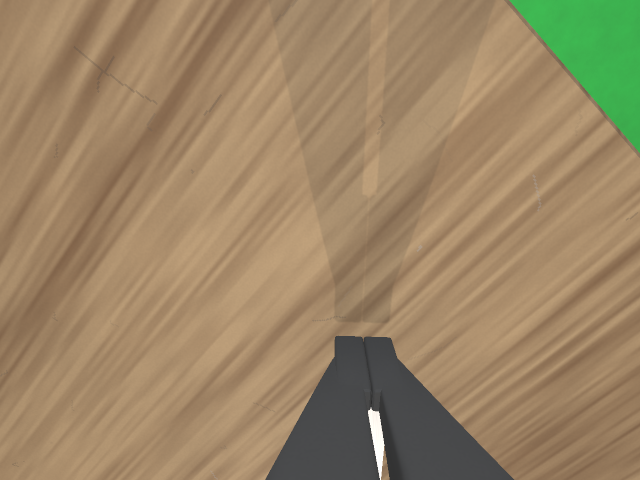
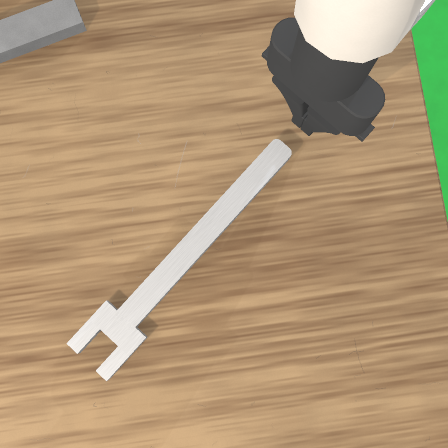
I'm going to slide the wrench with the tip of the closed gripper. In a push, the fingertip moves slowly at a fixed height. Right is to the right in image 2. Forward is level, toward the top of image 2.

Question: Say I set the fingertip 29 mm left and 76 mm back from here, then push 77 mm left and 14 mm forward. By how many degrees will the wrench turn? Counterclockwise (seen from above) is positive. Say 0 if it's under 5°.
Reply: 31
